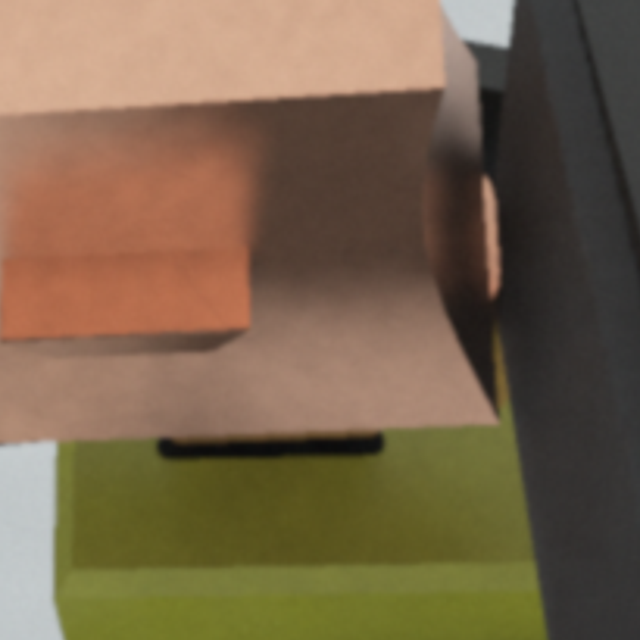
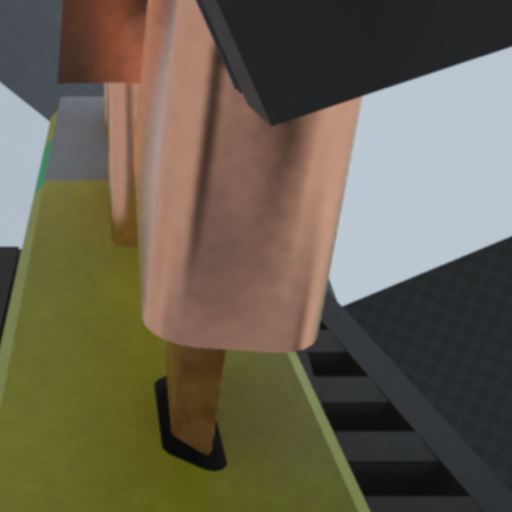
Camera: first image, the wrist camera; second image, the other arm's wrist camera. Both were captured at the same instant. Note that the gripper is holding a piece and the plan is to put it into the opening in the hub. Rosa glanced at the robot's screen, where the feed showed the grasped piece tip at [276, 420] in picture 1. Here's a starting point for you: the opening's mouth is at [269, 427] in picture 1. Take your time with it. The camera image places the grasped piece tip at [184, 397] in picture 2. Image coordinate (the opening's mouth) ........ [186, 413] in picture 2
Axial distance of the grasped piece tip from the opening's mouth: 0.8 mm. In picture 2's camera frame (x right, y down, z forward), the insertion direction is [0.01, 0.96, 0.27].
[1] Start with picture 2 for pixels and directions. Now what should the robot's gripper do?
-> Swing the piece's tail end 6° left and 6° away from the camera, pivoting on its tip. Then push it straight in.
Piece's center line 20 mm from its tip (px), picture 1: [220, 290]
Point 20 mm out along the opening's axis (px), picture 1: [263, 258]
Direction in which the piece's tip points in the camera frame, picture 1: [0.18, 0.50, 0.85]
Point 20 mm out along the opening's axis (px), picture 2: [188, 61]
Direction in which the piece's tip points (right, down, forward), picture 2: [-0.09, 0.92, 0.38]
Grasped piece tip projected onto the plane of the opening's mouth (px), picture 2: [184, 410]
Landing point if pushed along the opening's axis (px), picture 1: [276, 426]
